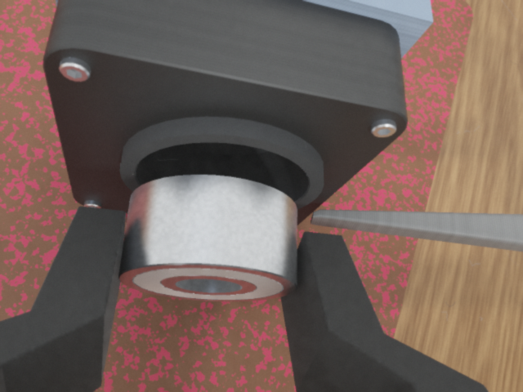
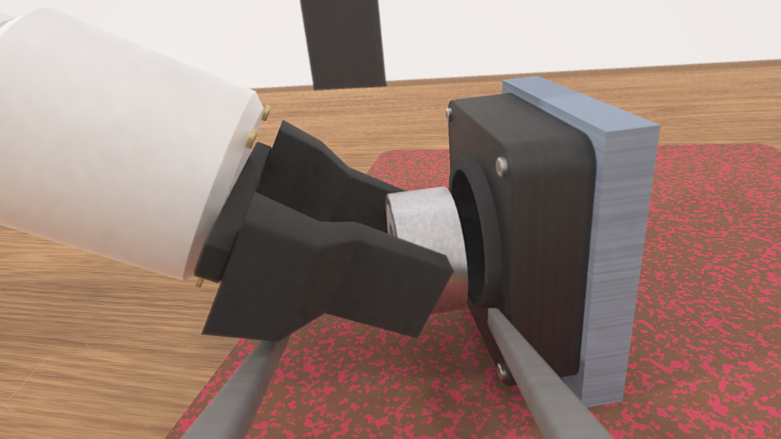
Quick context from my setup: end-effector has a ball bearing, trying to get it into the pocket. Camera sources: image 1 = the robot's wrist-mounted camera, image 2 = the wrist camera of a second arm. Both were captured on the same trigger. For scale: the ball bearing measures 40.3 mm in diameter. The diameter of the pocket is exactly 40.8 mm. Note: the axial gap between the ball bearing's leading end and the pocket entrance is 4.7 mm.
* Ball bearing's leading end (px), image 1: [214, 209]
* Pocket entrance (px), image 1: [223, 184]
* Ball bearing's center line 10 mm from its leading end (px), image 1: [211, 249]
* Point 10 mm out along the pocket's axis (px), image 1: [220, 224]
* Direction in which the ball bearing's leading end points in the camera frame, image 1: [0.03, -0.92, 0.38]
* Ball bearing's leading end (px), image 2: [451, 247]
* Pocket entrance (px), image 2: [465, 233]
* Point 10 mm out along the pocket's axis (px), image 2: [435, 237]
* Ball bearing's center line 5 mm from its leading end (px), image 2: [436, 249]
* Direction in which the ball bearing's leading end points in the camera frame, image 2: [0.99, -0.14, 0.07]
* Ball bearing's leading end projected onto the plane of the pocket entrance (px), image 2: [465, 245]
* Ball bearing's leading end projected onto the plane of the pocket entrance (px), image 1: [216, 192]

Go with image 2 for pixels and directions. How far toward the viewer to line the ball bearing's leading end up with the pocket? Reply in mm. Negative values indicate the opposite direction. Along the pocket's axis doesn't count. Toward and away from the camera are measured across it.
3.1

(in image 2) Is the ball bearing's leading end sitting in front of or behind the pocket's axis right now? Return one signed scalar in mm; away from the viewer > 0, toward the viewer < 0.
3.1

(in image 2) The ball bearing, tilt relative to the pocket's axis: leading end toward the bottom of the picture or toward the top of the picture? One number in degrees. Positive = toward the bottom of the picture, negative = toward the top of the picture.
0
